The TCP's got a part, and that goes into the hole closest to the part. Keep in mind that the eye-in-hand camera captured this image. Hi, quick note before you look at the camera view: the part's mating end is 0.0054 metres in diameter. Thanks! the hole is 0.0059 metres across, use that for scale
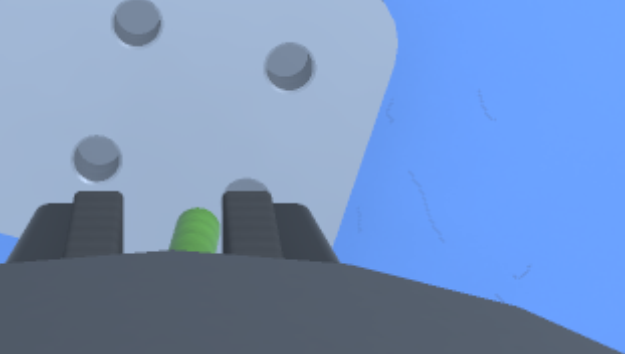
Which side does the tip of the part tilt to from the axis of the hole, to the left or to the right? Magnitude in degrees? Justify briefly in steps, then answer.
Tip at (198, 227)
10 mm back along its center line: (191, 254)
If it were straight, that would be at (199, 255)
The difference has a component of 8.1 px to the left
At about 8.74 px/mm, that's 8.1 / 8.74 = 0.9 mm
Its back end leans asin(0.9 / 10) = 5° that way, so its tip points to the right
So: Right, 5 deg

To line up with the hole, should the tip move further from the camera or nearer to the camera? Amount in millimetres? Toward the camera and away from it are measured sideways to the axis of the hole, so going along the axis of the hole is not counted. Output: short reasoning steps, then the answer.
Tip at (198, 227), hole at (246, 202)
Gap along the axis ≈ 11.1 mm
Pushed straight in, it lands at (196, 199)
Its miss has a component of 7.8 px nearer to the camera
Scale that way ≈ 7.49 px/mm
Offset = 7.8 / 7.49 = 1.0 mm
So: Further, 1.0 mm

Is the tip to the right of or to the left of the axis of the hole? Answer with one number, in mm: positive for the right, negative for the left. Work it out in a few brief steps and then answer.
Tip at (198, 227), hole at (246, 202)
Gap along the axis ≈ 11.1 mm
Pushed straight in, it lands at (196, 199)
Its miss has a component of 48.8 px to the left
Scale that way ≈ 7.84 px/mm
Offset = 48.8 / 7.84 = 6.2 mm
So: -6.2

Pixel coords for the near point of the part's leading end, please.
(196, 210)

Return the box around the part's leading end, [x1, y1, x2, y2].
[180, 210, 215, 244]

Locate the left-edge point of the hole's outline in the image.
(223, 205)

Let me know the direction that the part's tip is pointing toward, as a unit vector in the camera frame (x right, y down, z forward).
[0.09, -0.24, 0.97]
